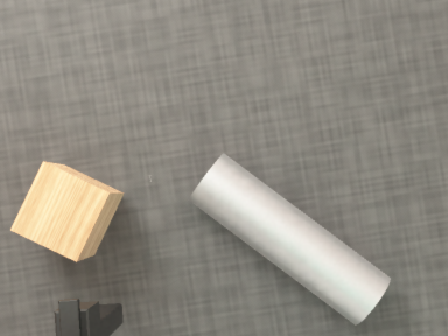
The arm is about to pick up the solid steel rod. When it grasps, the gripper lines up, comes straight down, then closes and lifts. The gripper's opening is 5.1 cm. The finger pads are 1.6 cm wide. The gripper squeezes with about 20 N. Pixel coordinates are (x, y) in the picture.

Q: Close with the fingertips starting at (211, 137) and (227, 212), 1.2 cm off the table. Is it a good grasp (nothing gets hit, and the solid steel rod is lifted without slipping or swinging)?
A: No.
